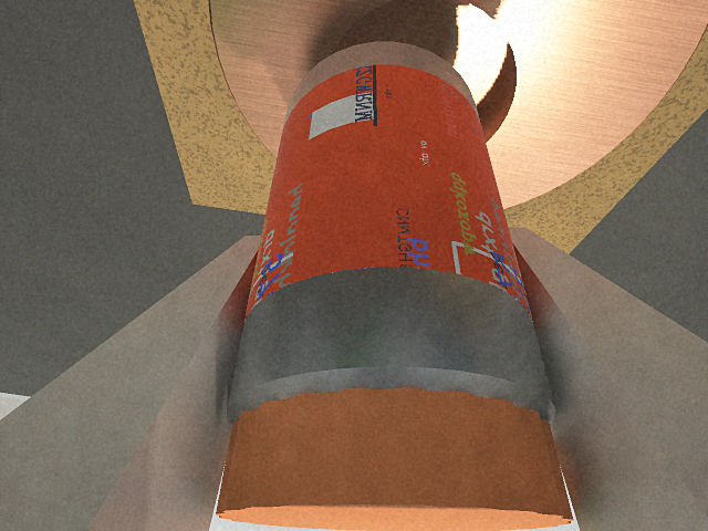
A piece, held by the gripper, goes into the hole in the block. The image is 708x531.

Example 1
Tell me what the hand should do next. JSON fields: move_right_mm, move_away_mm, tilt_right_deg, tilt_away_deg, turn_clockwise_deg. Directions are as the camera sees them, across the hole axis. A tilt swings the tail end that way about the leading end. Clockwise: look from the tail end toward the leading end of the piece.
{"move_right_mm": 10.6, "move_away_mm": -3.0, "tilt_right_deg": -4, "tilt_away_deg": 0, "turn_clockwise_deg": 0}
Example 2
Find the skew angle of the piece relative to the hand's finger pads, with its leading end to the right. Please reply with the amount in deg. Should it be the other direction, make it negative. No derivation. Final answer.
0
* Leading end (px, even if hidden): [379, 134]
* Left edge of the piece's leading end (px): [294, 137]
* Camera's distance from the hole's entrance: 13.1 cm
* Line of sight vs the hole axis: 32°
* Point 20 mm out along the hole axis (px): [417, 142]
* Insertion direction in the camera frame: [0.08, -0.82, 0.57]
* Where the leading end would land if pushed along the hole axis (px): [381, 108]
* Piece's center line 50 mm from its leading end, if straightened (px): [369, 279]
